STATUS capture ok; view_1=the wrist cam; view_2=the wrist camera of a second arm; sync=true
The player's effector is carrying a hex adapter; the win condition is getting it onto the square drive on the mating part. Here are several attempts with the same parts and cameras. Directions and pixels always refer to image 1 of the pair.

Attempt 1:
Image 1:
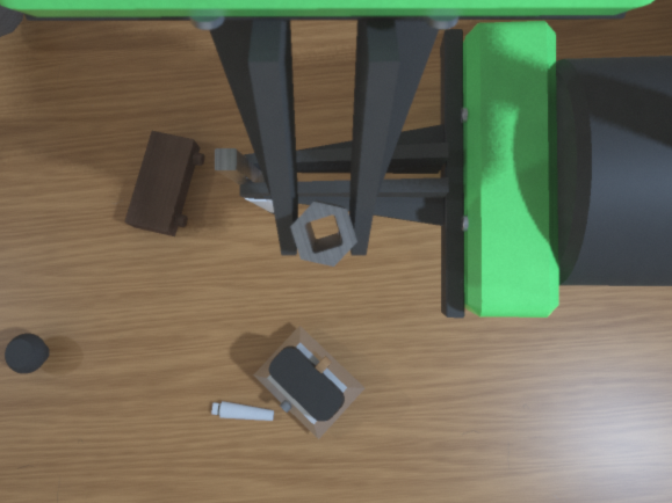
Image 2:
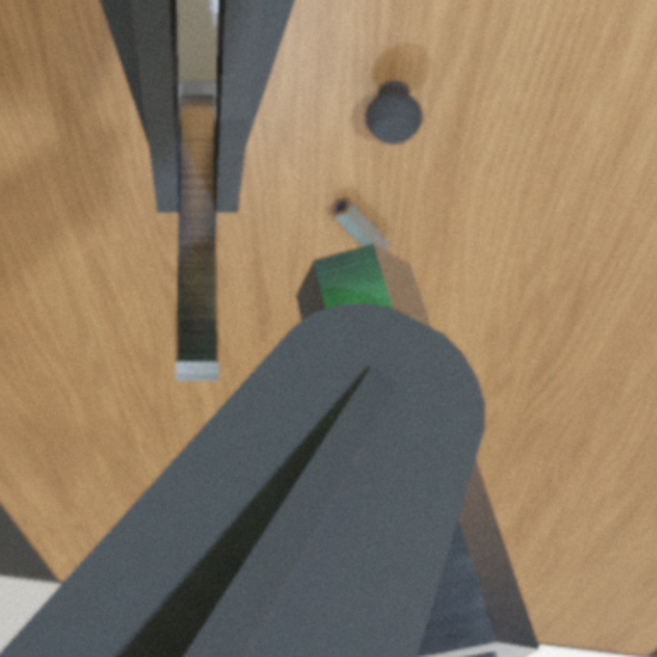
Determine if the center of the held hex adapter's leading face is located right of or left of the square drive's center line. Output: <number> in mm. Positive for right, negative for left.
+28.4
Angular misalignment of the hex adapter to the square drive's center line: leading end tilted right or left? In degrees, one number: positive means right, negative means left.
-3.9
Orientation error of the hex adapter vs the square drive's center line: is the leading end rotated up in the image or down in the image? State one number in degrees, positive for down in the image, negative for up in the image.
-6.5
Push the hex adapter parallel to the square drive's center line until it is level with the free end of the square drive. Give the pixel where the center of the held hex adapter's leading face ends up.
(324, 224)

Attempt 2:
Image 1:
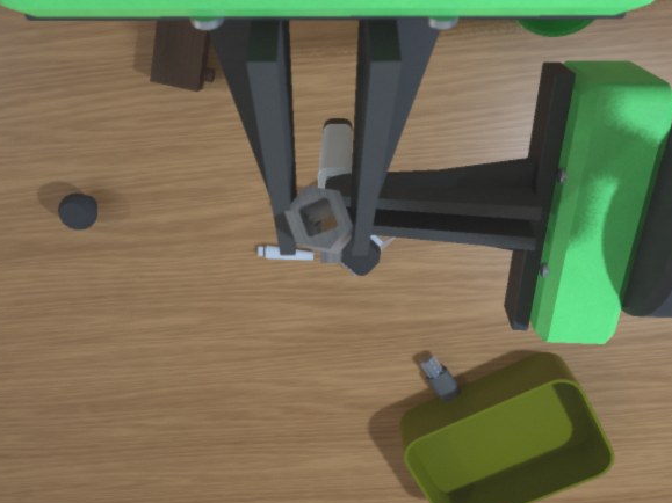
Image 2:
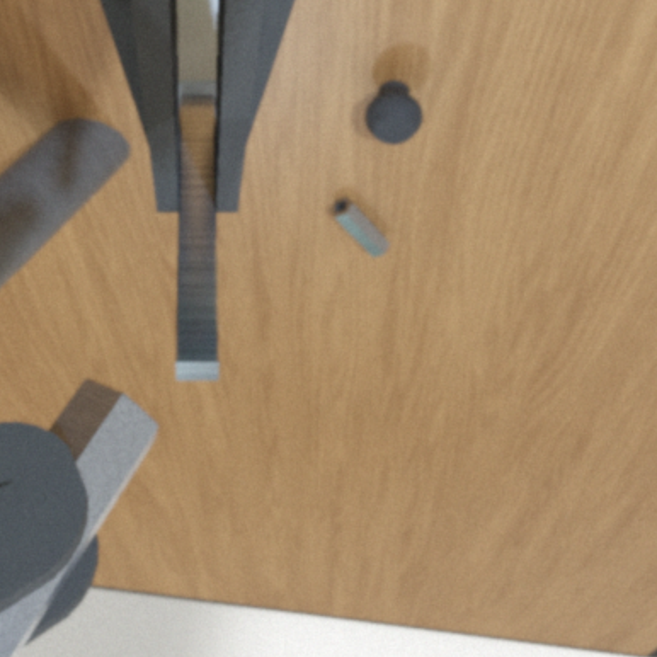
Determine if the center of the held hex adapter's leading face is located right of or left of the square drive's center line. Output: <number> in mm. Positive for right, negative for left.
-0.8
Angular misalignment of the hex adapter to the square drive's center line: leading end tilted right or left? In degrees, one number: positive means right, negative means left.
+3.3
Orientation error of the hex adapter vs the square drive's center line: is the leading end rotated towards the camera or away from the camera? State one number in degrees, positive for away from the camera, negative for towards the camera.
+30.8
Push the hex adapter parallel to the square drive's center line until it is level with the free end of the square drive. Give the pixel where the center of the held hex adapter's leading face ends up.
(329, 220)

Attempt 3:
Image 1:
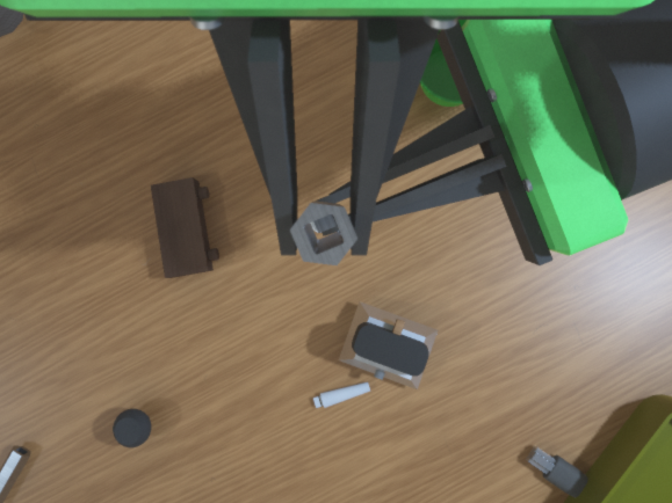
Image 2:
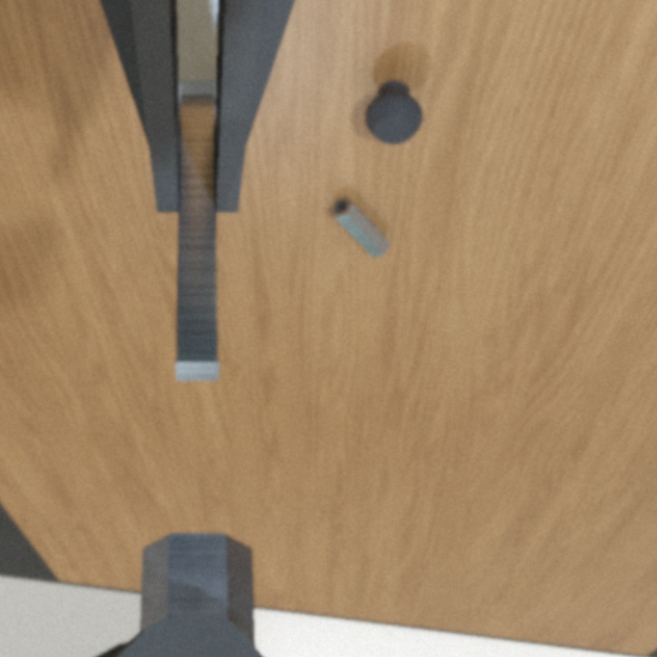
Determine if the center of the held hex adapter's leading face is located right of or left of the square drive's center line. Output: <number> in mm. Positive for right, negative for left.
+0.1
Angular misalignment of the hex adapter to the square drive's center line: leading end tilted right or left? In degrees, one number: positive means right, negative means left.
0.0
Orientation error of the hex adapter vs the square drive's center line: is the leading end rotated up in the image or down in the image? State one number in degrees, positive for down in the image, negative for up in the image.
0.0
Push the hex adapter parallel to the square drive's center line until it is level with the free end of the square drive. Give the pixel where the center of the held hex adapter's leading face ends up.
(323, 220)
